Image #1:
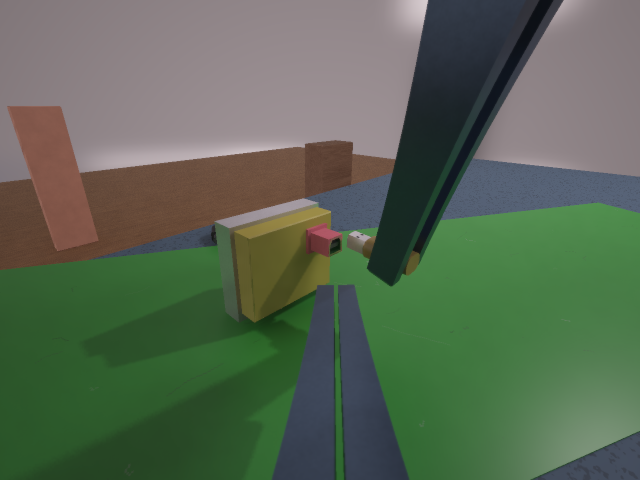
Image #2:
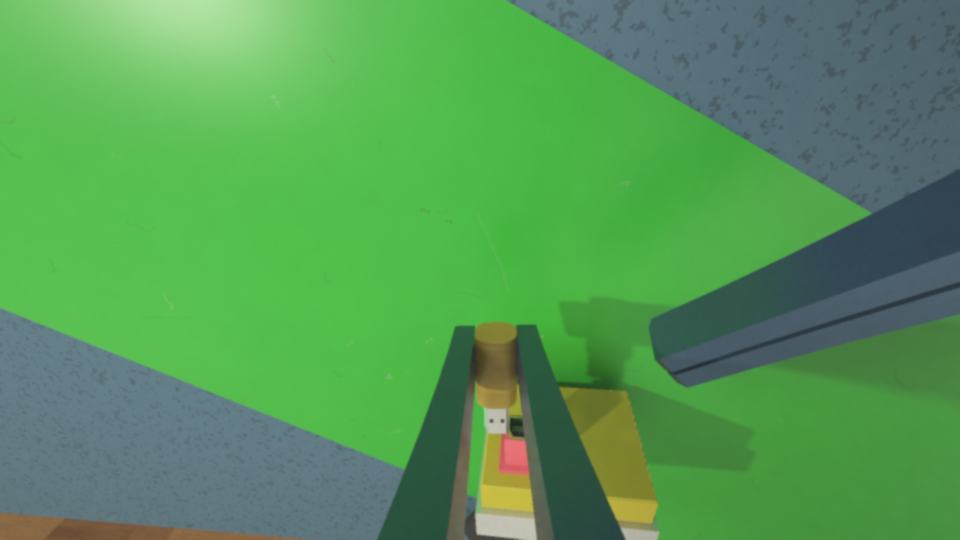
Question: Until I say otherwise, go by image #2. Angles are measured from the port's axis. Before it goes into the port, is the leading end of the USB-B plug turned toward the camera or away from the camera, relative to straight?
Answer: toward
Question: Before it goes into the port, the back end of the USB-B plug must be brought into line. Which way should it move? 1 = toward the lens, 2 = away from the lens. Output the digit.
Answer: 1
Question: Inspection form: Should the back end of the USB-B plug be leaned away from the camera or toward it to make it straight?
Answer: The back end should be leaned 3° toward the camera.
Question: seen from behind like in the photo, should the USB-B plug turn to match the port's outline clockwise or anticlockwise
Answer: clockwise
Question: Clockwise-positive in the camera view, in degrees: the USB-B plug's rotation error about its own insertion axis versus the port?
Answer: -5°
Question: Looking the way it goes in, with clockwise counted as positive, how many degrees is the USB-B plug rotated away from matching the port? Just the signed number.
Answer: -5
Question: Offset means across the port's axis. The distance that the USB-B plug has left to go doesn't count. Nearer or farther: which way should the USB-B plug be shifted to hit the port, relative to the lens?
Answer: Farther
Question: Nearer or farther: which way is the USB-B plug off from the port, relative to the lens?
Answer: Nearer
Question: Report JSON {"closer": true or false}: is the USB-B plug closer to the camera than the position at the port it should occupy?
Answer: {"closer": true}
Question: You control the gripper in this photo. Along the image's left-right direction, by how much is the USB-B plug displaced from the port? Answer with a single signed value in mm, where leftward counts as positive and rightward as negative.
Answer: +8 mm
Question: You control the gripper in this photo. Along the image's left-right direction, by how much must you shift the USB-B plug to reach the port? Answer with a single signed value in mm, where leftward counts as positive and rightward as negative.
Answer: -8 mm
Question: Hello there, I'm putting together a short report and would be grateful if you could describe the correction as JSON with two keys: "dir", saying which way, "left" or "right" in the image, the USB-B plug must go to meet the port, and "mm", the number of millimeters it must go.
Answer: {"dir": "right", "mm": 8}
